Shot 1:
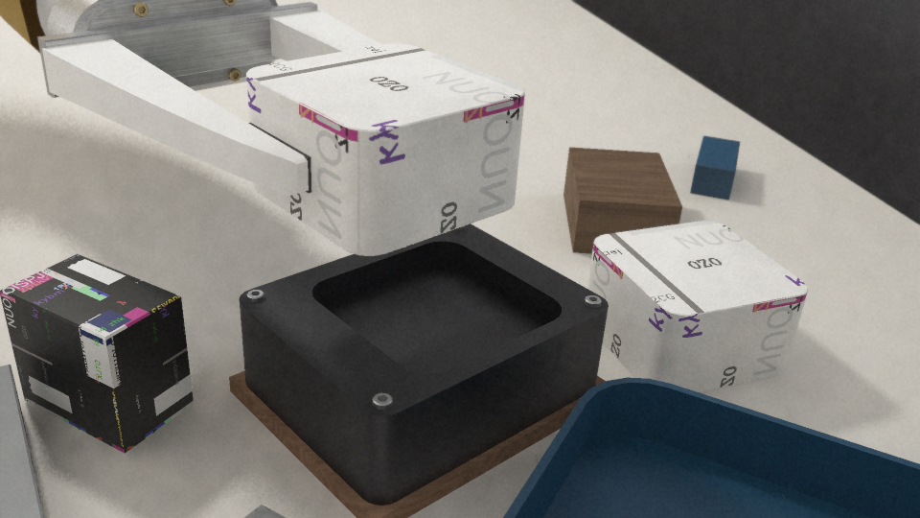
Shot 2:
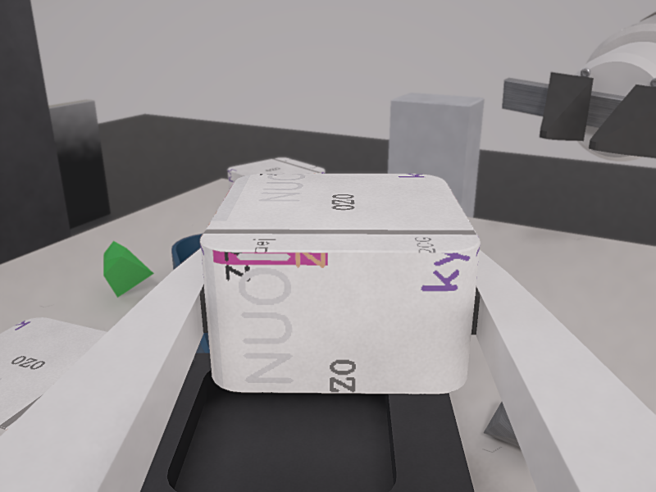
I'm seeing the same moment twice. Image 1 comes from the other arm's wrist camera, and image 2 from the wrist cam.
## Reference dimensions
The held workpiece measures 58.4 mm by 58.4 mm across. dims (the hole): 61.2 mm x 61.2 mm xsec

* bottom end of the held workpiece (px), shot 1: [383, 194]
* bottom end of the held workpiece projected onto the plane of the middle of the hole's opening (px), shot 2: [338, 440]

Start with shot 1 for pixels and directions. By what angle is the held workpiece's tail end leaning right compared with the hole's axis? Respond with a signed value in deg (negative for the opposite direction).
0

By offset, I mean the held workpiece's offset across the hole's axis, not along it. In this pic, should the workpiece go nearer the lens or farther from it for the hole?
Farther

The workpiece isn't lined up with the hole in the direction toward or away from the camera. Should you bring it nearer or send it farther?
Farther
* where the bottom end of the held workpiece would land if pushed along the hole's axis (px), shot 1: [382, 302]
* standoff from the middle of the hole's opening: 37 mm
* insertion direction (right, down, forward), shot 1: [-0.06, 0.87, 0.49]
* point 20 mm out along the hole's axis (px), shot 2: [287, 363]
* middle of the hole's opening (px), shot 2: [289, 420]
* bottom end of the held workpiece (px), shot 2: [339, 327]
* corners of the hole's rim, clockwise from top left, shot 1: [300, 288], [447, 236], [574, 310], [422, 382]
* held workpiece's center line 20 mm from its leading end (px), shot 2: [339, 257]
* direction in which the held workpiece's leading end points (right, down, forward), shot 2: [0.00, 0.93, 0.37]
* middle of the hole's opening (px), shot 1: [436, 299]

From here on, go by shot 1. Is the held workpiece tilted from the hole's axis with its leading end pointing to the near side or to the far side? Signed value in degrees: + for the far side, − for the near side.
0

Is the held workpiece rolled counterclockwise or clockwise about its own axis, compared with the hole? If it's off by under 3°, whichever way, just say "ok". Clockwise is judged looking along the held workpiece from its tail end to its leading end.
ok

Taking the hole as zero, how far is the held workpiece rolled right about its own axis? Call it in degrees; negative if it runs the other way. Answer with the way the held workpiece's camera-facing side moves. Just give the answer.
+1
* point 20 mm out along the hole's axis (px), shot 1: [439, 243]
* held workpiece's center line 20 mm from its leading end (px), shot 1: [385, 128]
